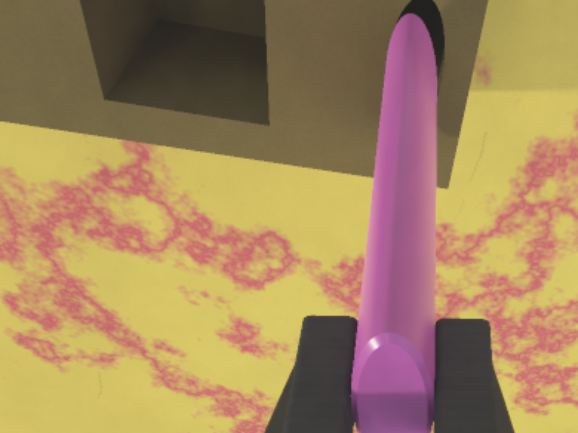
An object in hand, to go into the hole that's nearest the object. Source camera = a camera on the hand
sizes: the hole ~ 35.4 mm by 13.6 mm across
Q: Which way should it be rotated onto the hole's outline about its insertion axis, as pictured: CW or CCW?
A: CW

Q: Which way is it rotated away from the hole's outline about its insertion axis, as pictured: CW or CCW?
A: CCW

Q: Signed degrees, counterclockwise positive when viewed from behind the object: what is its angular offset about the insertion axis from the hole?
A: +7.8
